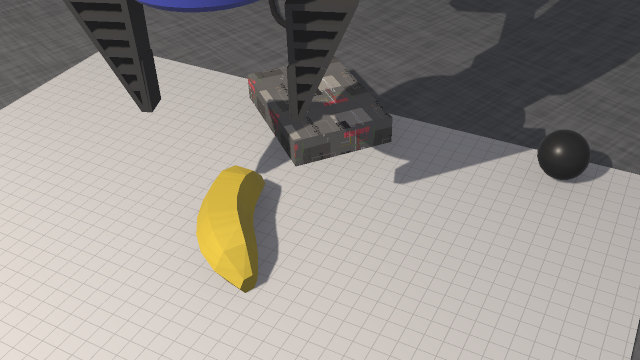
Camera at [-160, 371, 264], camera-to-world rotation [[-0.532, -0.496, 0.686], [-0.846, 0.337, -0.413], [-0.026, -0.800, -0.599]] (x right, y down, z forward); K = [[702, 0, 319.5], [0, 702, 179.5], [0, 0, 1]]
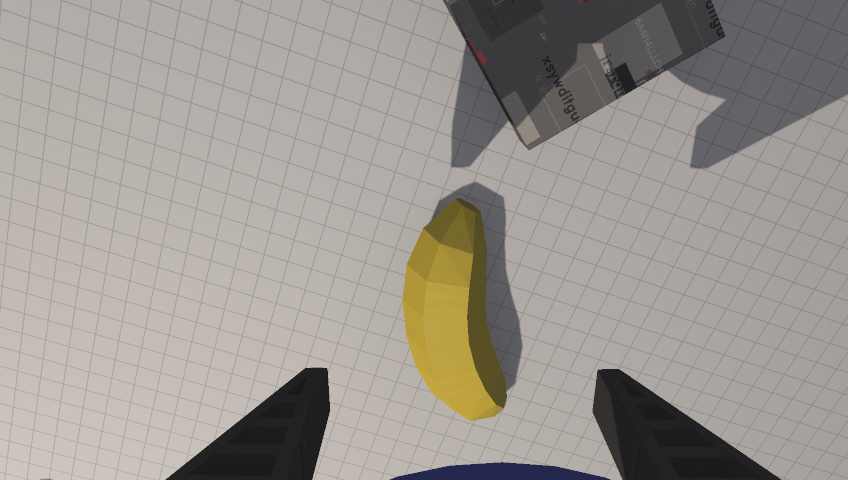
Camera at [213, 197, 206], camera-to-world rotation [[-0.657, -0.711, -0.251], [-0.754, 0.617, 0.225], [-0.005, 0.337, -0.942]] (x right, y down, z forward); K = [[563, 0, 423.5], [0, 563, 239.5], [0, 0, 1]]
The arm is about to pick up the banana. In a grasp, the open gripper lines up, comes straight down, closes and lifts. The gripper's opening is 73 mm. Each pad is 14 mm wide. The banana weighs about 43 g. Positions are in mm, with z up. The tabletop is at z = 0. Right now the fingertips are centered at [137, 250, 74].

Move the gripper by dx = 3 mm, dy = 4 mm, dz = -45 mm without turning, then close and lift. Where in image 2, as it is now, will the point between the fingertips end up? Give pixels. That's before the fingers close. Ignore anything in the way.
[440, 315]

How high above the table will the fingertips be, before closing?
30 mm

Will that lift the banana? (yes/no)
no
